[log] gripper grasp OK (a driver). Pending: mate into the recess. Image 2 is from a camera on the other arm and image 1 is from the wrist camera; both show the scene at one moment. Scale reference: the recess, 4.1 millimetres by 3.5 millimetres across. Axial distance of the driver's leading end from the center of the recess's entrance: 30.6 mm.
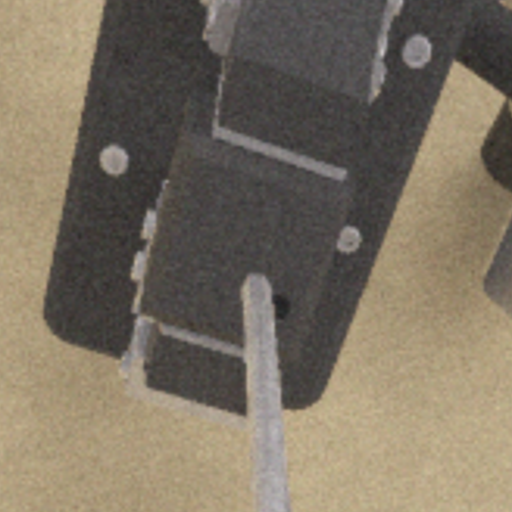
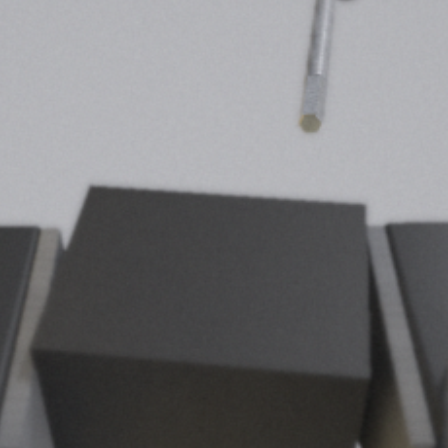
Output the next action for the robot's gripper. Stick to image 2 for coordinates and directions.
Twist the driver 19° clockwise, as seen from its tail end. Shift the driver 14 mm left and 6 mm closer to the camera. Then guide it straight in.
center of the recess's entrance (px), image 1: [278, 307]
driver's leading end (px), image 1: [256, 286]
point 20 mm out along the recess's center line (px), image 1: [280, 364]
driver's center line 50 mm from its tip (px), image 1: [269, 469]
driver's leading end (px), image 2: [310, 124]
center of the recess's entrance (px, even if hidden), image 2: [178, 220]
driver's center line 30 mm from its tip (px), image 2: [323, 17]
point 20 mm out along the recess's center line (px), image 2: [202, 114]
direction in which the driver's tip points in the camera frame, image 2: [-0.15, 0.68, -0.71]
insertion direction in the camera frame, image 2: [-0.12, 0.67, -0.73]
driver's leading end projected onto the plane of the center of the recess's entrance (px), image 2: [300, 282]
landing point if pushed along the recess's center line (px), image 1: [256, 203]
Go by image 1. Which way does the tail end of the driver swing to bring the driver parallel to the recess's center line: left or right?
left
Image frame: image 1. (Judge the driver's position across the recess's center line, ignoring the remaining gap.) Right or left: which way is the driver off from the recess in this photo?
It's off to the left.
